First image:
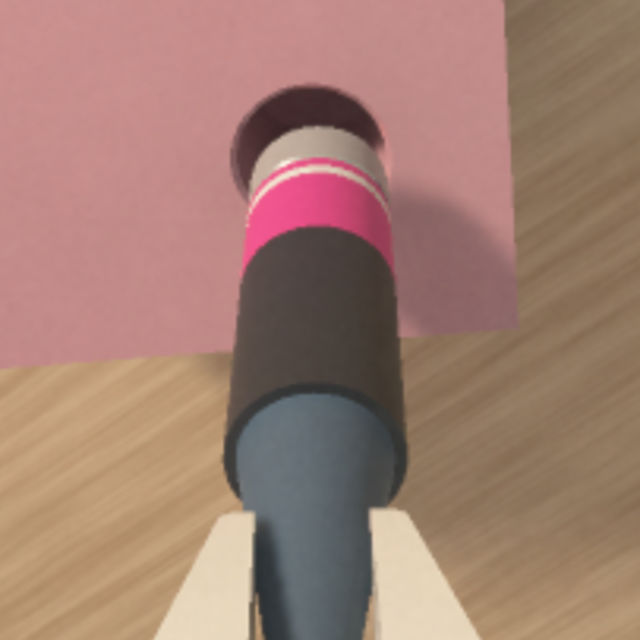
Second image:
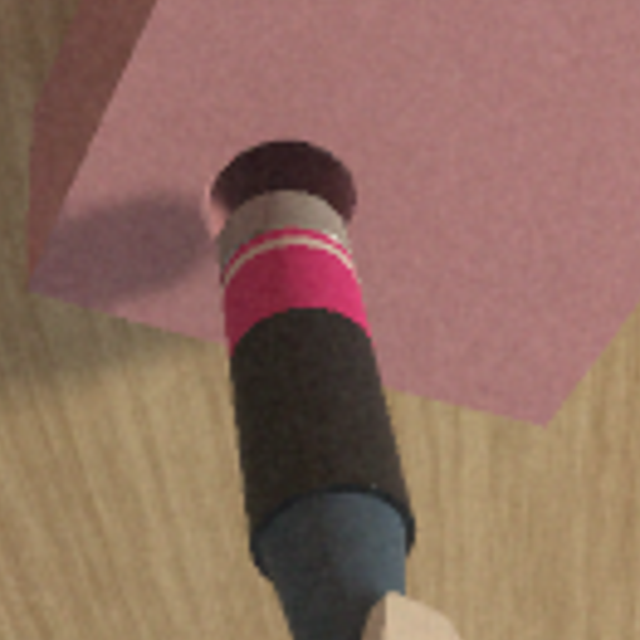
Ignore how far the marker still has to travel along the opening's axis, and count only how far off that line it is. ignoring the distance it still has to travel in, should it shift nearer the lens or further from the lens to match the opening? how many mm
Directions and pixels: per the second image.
nearer the lens, 0.6 mm

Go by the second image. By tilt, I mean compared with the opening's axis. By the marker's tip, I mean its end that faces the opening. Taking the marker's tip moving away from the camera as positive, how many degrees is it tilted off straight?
2°

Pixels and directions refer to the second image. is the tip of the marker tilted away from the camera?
yes

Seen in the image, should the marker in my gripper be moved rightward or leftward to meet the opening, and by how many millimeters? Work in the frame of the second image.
Rightward, 0.8 mm

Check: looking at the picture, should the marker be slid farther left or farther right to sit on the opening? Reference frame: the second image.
Farther right

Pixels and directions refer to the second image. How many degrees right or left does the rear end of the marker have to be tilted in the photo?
2° right.
